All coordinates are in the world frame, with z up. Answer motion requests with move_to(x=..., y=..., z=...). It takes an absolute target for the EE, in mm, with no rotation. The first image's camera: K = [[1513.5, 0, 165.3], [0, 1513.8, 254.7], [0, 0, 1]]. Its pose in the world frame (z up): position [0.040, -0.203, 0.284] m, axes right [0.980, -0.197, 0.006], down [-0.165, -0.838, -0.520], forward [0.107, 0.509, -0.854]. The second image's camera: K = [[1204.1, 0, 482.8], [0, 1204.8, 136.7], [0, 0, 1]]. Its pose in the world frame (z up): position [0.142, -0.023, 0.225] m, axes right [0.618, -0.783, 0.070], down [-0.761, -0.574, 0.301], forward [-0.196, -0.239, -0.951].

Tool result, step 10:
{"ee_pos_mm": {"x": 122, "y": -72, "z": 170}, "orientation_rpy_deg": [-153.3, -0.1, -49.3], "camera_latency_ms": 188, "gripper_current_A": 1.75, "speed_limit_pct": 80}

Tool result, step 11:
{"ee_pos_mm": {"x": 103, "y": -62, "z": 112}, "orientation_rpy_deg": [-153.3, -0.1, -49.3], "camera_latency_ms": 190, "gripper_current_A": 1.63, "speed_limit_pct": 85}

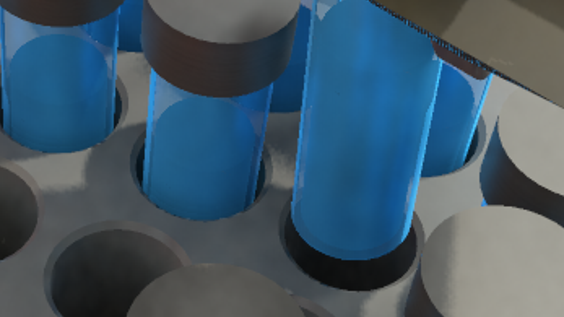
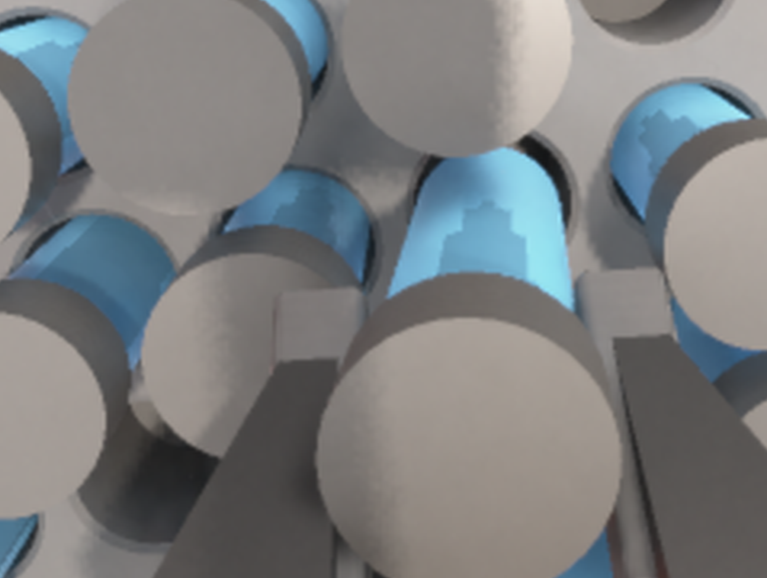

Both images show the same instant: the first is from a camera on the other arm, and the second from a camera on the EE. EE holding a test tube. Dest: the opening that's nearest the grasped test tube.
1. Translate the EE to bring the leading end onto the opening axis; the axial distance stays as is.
move_to(x=104, y=-63, z=112)
